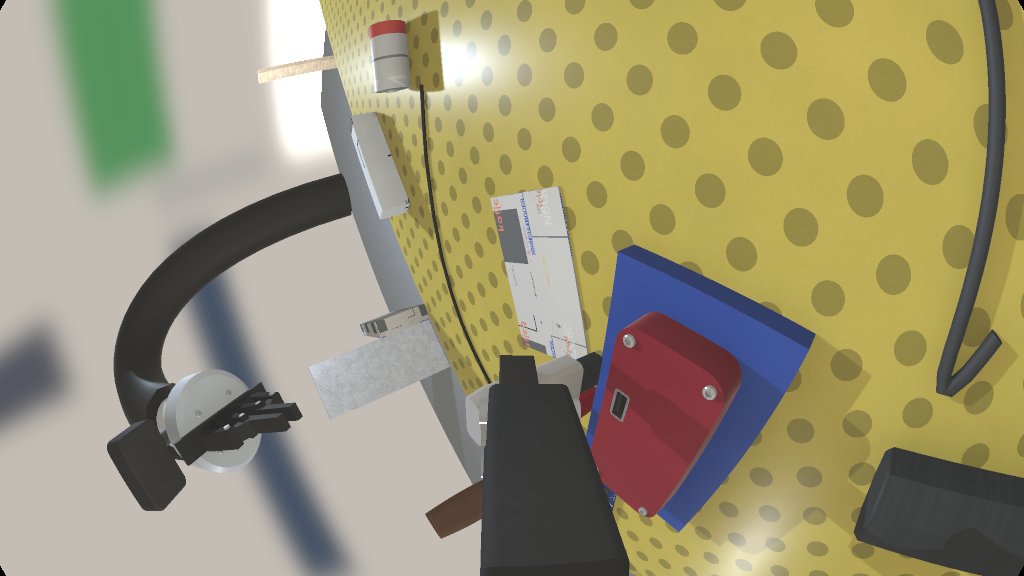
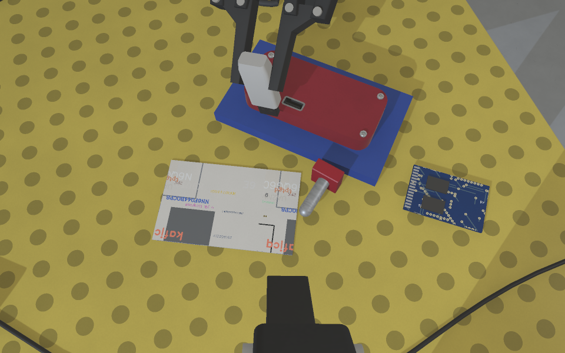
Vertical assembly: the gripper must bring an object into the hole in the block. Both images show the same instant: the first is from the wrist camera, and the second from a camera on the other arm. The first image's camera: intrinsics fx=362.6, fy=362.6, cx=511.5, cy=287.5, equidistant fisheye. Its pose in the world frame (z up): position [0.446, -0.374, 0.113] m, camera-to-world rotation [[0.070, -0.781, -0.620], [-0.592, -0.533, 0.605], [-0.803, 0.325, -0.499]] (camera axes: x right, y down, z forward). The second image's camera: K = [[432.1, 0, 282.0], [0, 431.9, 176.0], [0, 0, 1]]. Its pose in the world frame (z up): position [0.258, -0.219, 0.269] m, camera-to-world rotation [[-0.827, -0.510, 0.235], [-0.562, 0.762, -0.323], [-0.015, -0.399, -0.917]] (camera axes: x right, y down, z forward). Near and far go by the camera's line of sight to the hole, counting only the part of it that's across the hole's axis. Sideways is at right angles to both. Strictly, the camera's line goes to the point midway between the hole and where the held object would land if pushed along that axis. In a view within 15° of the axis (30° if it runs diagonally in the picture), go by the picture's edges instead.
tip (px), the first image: x=596, y=368
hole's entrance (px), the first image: x=619, y=405
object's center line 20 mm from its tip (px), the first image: x=553, y=387
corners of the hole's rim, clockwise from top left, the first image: x=617, y=390, x=627, y=398, x=621, y=419, x=611, y=412
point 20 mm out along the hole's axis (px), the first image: x=579, y=435
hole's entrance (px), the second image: x=293, y=103
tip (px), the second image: x=269, y=112
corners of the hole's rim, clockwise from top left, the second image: x=286, y=97, x=303, y=104, x=300, y=109, x=283, y=102
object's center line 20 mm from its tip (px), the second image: x=263, y=93
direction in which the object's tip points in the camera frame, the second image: [0.16, 0.42, 0.89]
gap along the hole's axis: 1 mm
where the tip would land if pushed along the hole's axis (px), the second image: x=270, y=113
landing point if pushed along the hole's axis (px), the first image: x=598, y=366
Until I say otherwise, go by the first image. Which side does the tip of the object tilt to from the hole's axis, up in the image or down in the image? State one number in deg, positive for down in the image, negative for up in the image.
5
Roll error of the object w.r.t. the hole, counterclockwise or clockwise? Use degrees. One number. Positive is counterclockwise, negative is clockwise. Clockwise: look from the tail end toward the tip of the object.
7
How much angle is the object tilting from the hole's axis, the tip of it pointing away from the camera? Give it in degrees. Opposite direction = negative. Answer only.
7
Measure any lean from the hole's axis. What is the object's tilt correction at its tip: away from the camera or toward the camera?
The tip needs 7° toward the camera.
